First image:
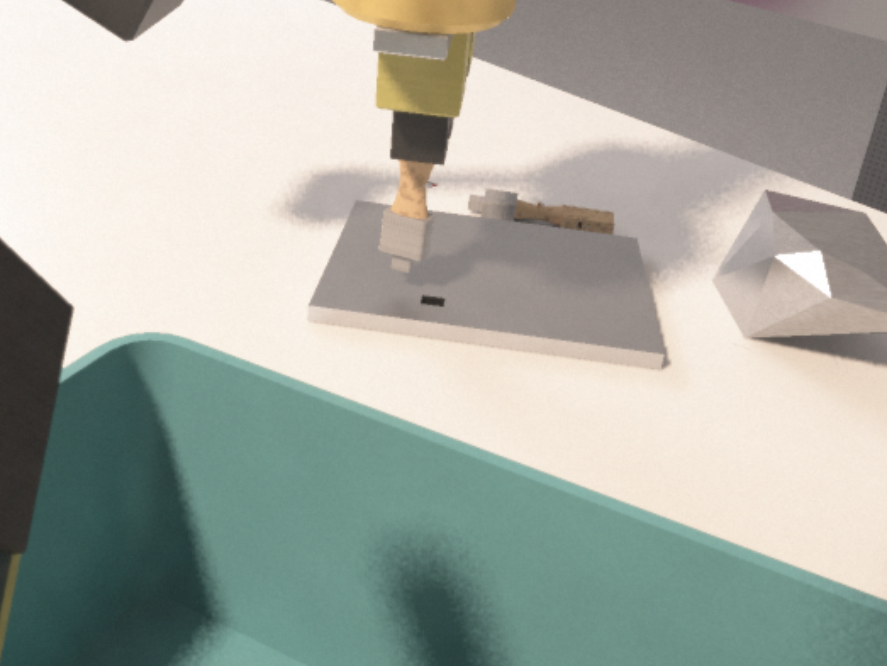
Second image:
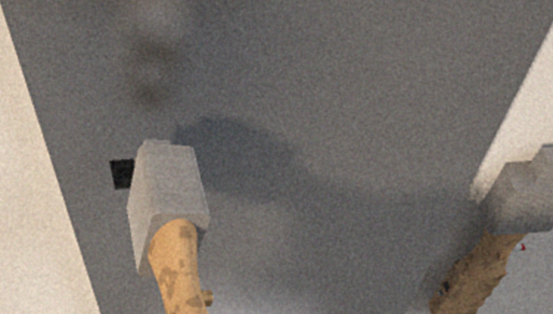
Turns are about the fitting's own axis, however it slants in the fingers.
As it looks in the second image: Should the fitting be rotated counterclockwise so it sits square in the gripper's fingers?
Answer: yes
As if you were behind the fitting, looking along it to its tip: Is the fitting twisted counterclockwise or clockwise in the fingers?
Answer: clockwise
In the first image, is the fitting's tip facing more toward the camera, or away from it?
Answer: away
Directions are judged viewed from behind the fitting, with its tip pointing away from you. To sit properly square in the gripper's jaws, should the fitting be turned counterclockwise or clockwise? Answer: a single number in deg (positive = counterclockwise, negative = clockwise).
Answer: 15
